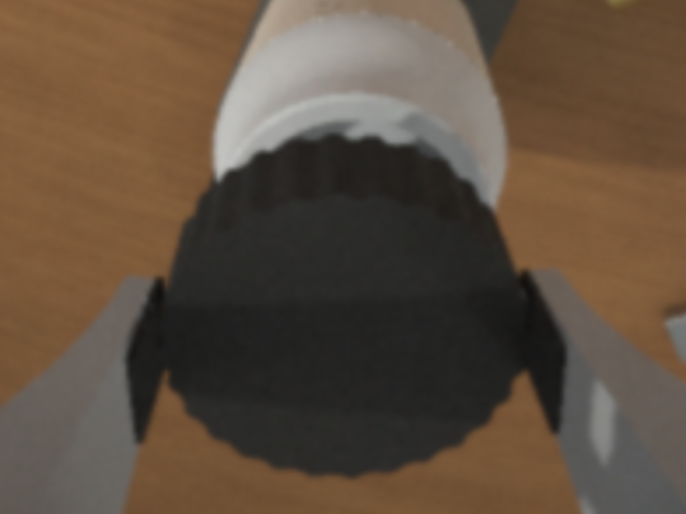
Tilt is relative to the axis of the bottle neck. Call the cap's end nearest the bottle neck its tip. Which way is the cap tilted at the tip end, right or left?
Left
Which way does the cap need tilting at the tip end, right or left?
Right
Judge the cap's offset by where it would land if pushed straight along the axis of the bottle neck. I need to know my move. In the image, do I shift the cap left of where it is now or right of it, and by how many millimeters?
Right of it, 2 mm
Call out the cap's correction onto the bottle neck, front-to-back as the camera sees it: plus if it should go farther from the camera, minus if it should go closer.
-3 mm
